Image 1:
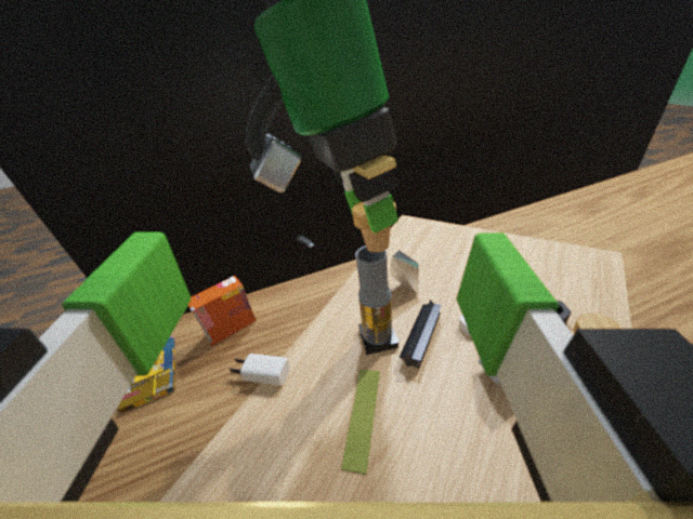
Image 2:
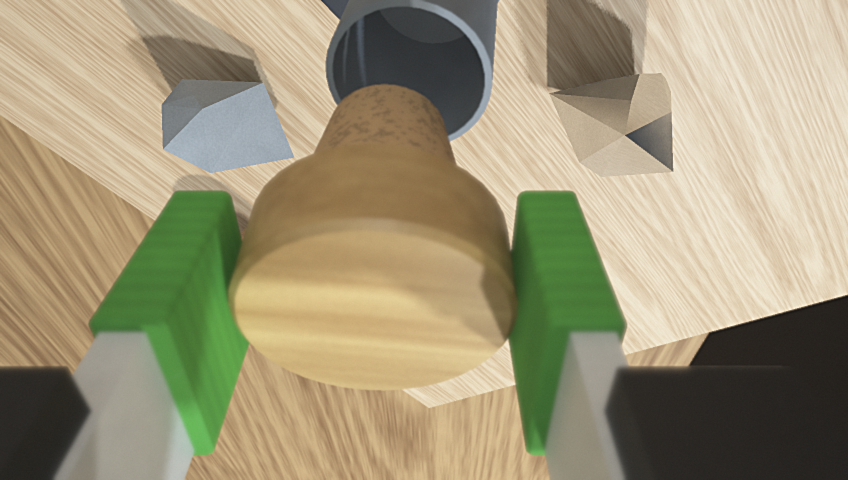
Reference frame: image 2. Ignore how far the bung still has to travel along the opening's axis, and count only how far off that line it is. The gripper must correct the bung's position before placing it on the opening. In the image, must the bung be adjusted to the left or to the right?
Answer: To the right
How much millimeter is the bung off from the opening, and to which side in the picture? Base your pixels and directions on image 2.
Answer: 1.2 mm to the left
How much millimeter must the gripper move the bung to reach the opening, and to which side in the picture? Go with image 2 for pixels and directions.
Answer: 1.2 mm to the right
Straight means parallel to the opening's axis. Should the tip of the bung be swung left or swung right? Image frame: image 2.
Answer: It should be swung right.
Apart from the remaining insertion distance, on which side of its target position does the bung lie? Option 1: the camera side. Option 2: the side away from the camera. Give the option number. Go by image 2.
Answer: 2
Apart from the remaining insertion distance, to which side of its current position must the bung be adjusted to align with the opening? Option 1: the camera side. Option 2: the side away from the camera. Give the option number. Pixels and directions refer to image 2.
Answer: 1
